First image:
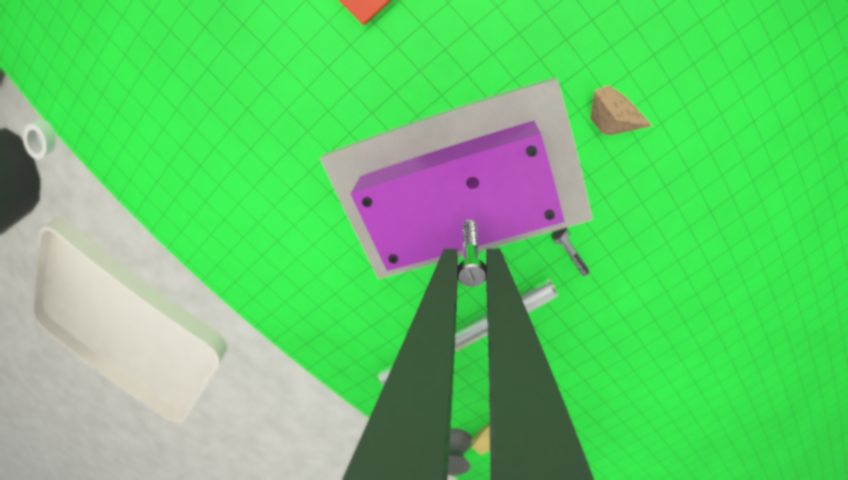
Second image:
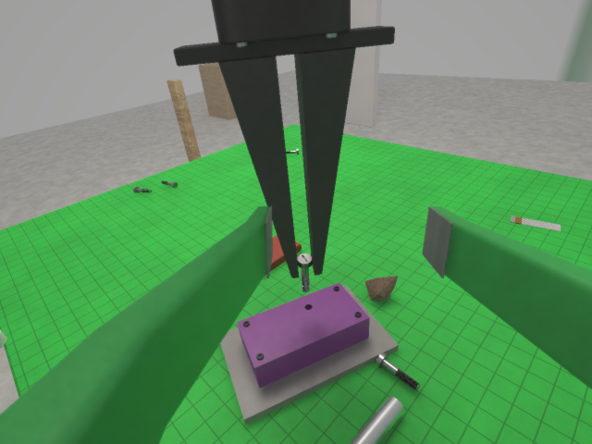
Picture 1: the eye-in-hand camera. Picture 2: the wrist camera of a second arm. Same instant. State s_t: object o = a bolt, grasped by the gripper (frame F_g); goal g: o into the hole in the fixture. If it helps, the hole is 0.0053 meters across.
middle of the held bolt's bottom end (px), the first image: [469, 225]
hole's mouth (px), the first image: [472, 183]
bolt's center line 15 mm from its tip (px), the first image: [471, 250]
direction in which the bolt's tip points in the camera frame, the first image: [0.05, -0.60, 0.80]
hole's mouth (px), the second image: [308, 307]
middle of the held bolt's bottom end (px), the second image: [305, 289]
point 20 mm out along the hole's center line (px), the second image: [306, 285]
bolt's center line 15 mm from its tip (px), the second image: [305, 273]
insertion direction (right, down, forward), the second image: [0.08, 0.84, 0.54]
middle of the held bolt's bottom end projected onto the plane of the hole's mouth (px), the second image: [308, 314]
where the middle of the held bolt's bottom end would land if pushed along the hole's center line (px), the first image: [469, 198]
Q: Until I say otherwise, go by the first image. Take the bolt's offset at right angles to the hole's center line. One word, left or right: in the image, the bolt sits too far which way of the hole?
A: left
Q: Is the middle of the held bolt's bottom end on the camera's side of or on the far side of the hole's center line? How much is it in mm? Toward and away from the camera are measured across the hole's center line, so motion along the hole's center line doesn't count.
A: 6.8 mm to the far side
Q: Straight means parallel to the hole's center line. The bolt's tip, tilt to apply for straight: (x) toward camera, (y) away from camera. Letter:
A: y
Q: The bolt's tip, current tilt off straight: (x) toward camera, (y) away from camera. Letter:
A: x
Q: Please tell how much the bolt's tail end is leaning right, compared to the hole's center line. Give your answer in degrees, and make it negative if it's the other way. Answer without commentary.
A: 1.7
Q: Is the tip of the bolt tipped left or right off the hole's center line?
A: left
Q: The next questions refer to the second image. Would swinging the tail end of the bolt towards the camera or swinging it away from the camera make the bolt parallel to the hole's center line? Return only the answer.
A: away
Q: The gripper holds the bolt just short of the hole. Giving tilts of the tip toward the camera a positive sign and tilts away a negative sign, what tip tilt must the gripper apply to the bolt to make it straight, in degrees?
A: +7.3°
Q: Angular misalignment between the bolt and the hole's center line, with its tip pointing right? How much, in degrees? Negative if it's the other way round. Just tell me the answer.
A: -2.2
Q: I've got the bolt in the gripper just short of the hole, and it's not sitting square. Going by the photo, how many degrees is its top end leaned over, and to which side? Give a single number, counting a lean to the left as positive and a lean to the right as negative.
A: -2.2°
